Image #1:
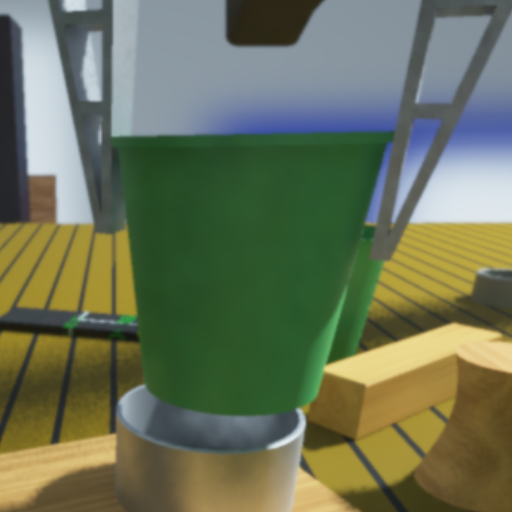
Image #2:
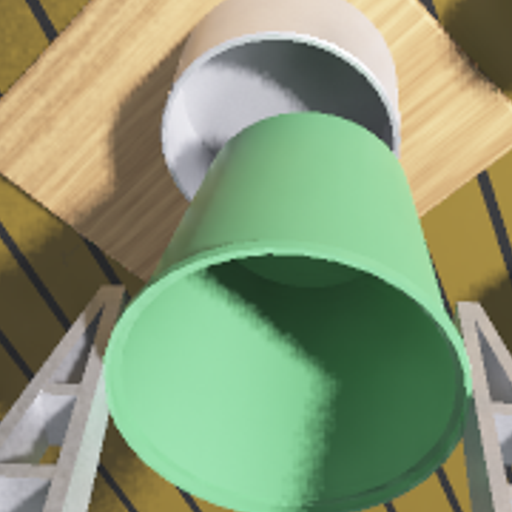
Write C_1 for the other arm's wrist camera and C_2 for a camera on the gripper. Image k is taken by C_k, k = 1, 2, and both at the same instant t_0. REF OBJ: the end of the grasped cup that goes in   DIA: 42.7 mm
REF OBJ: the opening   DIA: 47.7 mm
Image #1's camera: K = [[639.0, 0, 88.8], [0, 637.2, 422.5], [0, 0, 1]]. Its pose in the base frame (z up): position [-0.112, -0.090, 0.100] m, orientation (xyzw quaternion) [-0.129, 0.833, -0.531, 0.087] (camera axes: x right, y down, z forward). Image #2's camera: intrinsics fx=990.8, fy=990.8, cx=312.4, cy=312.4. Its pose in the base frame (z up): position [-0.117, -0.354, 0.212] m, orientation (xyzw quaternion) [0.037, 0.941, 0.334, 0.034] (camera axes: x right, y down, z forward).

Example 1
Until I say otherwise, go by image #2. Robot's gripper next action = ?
Move the grasped cup 7 mm to the left and 6 mm toward the viewer. Then guide it straight in.

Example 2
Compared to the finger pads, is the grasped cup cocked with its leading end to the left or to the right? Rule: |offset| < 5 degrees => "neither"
neither
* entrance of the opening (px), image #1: (208, 409)
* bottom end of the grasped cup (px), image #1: (229, 382)
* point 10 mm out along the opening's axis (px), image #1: (211, 375)
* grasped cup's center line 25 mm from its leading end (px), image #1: (236, 283)
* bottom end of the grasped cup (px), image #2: (307, 205)
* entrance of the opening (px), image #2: (280, 146)
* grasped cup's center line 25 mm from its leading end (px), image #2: (299, 278)
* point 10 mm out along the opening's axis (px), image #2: (277, 171)
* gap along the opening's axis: 11 mm
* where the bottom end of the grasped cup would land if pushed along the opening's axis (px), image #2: (309, 176)
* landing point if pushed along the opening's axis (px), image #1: (225, 423)

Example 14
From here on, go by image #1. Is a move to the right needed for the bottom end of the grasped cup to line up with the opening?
no

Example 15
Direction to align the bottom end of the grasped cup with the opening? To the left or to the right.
left

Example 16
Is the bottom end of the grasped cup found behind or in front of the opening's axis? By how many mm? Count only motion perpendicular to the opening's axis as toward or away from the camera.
in front, 8 mm

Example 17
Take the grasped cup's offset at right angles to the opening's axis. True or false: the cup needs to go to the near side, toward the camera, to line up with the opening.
False
